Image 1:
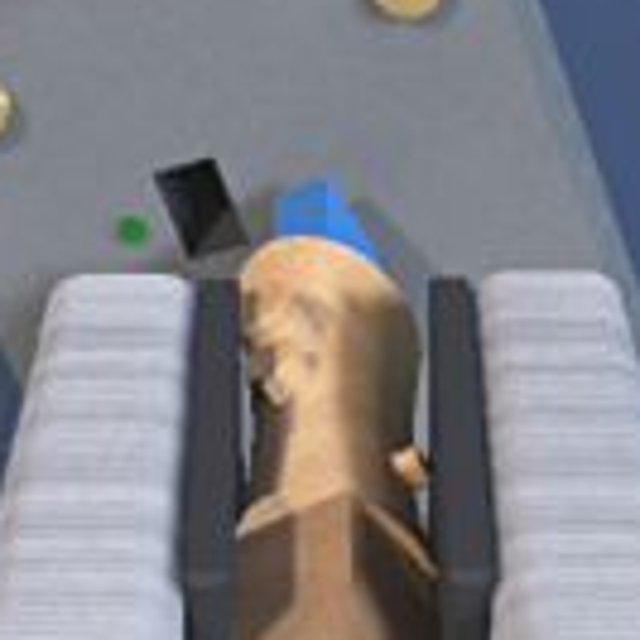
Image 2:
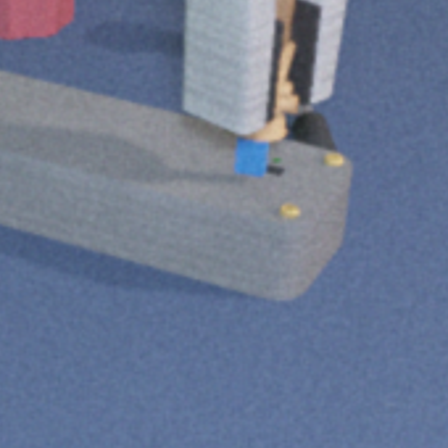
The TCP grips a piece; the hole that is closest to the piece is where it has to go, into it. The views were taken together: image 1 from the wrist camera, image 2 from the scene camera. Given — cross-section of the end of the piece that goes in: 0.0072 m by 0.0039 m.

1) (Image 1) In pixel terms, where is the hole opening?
(201, 208)
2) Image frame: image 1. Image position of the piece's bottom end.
(324, 223)
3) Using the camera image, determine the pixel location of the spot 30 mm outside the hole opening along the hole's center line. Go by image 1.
(186, 517)
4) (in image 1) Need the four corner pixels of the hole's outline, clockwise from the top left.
(151, 172), (213, 155), (250, 244), (189, 261)
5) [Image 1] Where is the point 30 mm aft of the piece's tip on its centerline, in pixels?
(336, 537)
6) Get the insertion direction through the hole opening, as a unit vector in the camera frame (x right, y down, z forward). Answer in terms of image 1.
[-0.01, -0.42, 0.91]
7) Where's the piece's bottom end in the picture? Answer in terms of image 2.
(250, 171)
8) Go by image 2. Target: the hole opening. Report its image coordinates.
(269, 169)
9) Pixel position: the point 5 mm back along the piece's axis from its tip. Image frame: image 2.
(252, 153)
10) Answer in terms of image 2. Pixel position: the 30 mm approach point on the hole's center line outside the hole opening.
(280, 58)
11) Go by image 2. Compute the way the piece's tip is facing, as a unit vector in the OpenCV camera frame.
[0.00, 0.79, 0.61]
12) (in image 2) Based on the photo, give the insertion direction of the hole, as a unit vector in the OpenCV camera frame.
[-0.01, 0.80, 0.60]
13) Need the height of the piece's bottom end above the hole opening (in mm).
3 mm
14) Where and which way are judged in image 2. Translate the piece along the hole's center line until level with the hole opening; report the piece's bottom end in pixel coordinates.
(249, 180)
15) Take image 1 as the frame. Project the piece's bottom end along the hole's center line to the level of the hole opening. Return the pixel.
(324, 200)
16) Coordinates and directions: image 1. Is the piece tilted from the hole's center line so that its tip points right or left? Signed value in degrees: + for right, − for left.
-1
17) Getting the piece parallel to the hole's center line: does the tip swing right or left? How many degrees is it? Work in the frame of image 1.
right, 1°
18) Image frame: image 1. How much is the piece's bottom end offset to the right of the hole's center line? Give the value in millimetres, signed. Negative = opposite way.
+8
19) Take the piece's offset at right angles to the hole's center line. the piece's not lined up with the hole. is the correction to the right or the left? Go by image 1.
to the left
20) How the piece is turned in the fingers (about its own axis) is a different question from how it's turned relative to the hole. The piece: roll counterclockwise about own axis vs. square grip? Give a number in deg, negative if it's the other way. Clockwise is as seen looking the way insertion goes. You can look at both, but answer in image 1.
+28
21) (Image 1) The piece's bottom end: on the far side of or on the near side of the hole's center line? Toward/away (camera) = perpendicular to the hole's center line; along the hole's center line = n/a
near side
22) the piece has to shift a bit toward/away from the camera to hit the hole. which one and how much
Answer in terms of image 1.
away, 1 mm
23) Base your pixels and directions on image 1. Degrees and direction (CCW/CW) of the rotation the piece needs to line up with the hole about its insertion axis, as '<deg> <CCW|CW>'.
10 CW
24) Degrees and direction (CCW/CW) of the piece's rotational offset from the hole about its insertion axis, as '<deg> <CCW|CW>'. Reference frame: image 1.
10 CCW
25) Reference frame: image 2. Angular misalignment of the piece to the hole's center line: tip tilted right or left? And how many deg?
0°
